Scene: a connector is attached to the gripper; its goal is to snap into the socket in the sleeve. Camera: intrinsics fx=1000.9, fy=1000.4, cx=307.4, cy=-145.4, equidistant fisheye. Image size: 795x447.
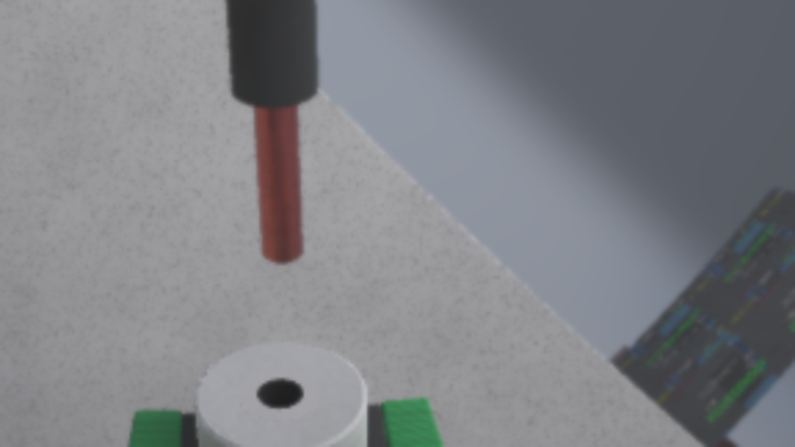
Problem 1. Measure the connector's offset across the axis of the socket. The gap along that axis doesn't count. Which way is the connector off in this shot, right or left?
It's off to the right.
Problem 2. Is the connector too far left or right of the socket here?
right
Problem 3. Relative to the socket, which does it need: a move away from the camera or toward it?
toward
